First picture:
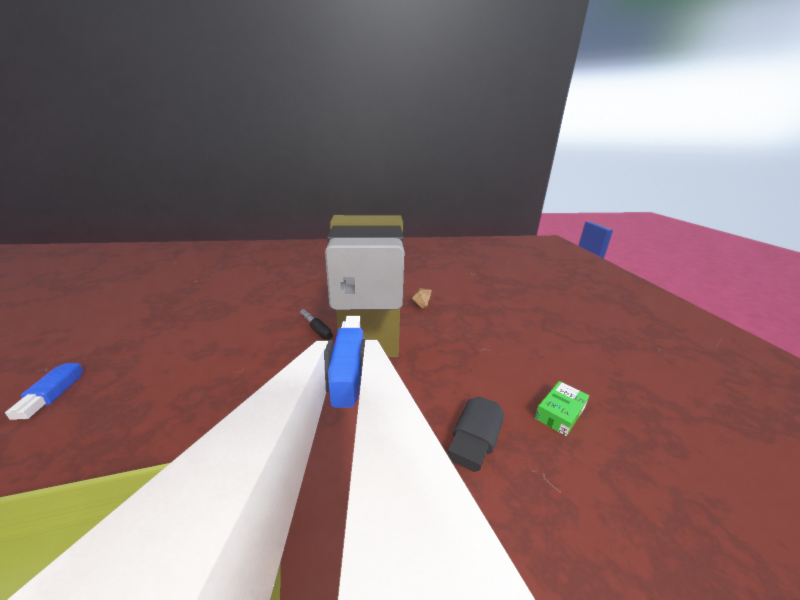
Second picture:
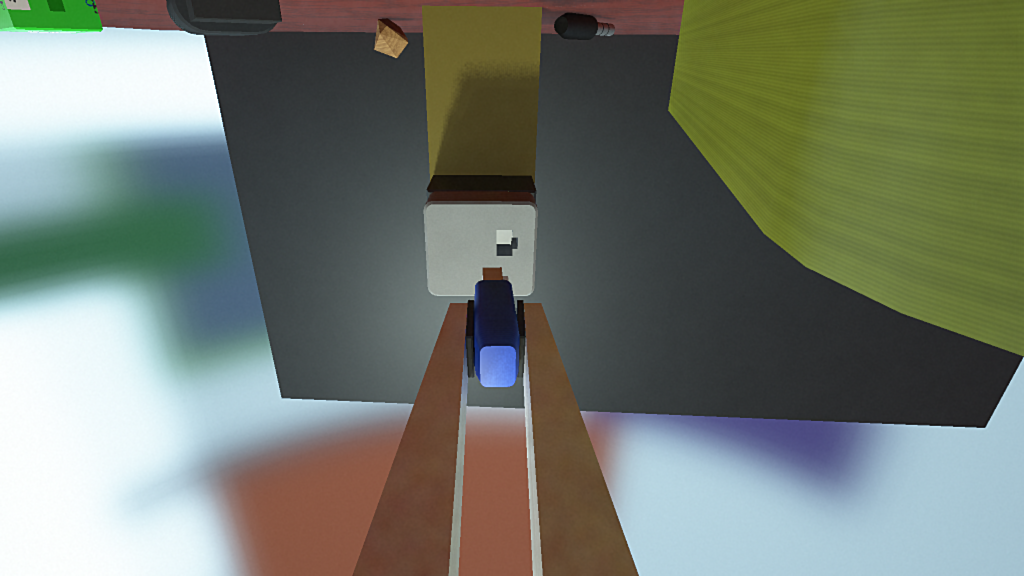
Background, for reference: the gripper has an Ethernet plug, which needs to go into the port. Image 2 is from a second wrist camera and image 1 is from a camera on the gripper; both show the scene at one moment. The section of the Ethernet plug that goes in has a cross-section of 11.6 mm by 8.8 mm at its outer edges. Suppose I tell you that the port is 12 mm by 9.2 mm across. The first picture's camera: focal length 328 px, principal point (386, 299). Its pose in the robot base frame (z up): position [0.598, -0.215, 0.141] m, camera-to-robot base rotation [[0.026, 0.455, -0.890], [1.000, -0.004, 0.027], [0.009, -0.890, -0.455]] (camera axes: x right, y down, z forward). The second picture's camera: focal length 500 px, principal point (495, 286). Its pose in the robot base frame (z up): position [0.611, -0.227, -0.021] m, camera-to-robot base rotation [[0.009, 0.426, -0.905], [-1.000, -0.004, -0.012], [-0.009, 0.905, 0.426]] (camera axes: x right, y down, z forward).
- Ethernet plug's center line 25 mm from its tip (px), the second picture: (494, 317)
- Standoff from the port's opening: 44.9 mm
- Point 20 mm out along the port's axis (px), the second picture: (505, 260)
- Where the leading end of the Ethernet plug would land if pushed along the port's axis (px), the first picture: (358, 288)
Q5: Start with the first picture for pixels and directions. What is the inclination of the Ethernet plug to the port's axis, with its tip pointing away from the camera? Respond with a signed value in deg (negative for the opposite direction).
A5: 0.3
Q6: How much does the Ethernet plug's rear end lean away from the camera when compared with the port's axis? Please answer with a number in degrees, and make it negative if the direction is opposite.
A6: -0.3
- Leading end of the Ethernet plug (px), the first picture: (353, 325)
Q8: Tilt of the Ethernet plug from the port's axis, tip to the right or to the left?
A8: Right
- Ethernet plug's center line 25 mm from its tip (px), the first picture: (349, 354)
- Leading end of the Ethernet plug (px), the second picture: (492, 282)
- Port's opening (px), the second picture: (504, 243)
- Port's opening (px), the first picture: (349, 285)
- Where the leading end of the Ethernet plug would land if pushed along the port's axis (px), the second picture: (491, 238)
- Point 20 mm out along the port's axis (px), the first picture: (346, 300)
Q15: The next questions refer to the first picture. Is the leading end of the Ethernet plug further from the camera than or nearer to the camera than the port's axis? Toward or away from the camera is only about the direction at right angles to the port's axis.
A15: Further
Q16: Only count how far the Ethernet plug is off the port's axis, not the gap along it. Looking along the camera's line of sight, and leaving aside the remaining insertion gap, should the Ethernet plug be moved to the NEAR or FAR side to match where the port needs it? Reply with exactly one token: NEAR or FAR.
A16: NEAR
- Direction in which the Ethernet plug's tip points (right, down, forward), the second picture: [-0.04, -0.43, 0.90]
